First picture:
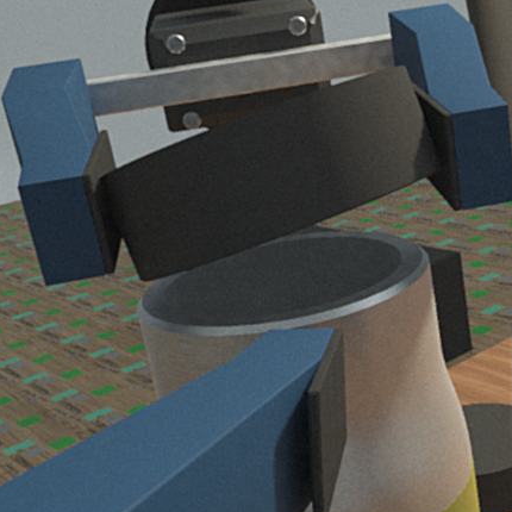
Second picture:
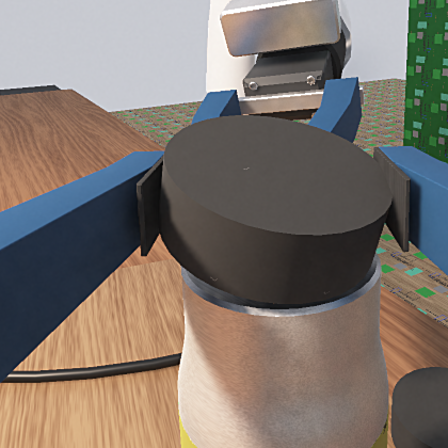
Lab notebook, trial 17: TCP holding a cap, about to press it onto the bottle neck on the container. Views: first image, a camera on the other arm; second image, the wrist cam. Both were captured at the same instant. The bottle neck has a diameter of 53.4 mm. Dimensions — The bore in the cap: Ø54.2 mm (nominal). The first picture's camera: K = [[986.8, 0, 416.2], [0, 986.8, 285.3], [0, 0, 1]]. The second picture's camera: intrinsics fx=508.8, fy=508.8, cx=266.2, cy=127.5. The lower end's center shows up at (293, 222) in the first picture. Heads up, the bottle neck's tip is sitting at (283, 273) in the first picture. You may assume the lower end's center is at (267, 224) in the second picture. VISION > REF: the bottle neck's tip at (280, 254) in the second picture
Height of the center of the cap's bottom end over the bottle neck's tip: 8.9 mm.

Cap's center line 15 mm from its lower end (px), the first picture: (262, 144)
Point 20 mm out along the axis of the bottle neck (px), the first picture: (263, 166)
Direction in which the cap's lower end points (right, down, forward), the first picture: [0.35, 0.93, 0.15]
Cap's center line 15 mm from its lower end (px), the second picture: (277, 176)
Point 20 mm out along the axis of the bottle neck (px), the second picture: (279, 184)
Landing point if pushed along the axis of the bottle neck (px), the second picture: (268, 255)
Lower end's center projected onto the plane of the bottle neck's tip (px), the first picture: (301, 269)

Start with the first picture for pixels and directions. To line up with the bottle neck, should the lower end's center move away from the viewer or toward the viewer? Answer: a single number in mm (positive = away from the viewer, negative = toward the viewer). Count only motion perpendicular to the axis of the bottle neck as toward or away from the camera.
0

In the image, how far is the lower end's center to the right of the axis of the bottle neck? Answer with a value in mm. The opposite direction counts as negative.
3

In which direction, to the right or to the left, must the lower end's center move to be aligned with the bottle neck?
Left

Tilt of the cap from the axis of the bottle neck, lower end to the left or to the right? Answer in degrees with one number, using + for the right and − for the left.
11

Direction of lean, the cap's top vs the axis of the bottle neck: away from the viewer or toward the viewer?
Away

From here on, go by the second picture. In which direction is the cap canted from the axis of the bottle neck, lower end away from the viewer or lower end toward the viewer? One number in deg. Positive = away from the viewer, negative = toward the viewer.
12

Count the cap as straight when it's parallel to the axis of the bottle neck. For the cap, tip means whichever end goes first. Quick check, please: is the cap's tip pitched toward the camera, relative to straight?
No
